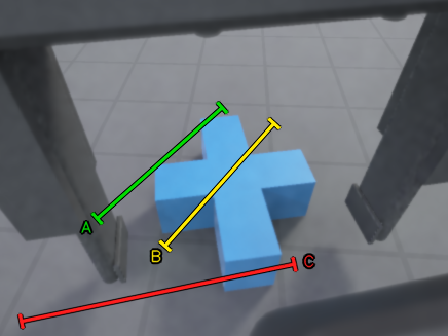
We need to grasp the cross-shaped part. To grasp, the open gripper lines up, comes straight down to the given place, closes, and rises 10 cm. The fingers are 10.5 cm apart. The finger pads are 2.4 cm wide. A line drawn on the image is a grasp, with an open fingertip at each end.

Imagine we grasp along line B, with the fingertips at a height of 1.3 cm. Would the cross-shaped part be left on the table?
No
